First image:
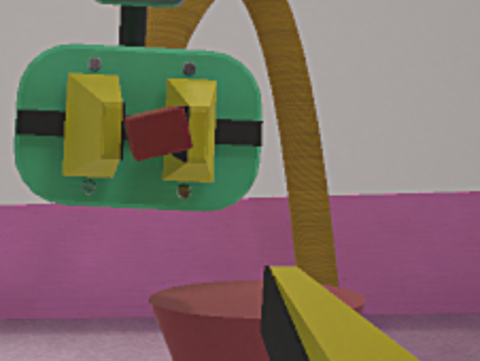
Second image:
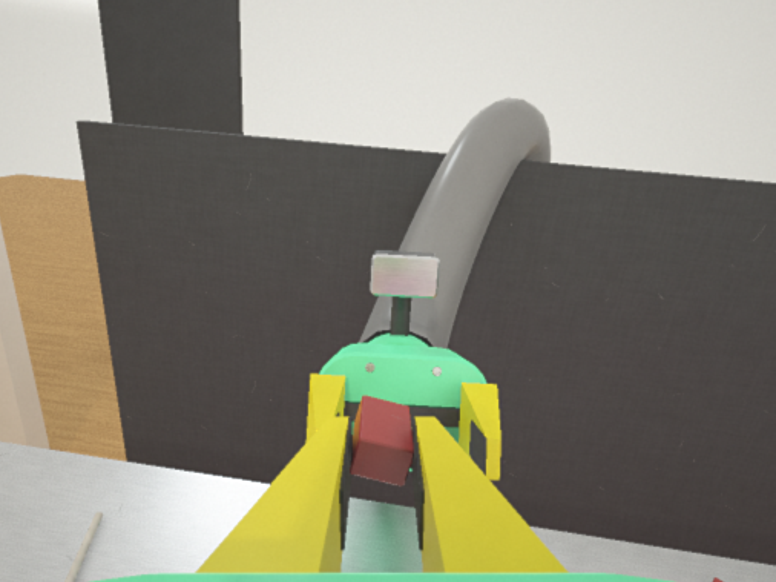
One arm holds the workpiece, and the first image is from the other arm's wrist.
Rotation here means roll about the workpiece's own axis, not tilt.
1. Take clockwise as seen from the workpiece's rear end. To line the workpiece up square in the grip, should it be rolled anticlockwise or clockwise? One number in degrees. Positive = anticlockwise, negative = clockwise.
16
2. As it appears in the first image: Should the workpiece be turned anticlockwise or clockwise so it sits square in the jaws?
Clockwise
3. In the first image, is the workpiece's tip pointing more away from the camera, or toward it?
Toward
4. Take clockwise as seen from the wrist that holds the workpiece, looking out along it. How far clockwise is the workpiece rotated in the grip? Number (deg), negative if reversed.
16
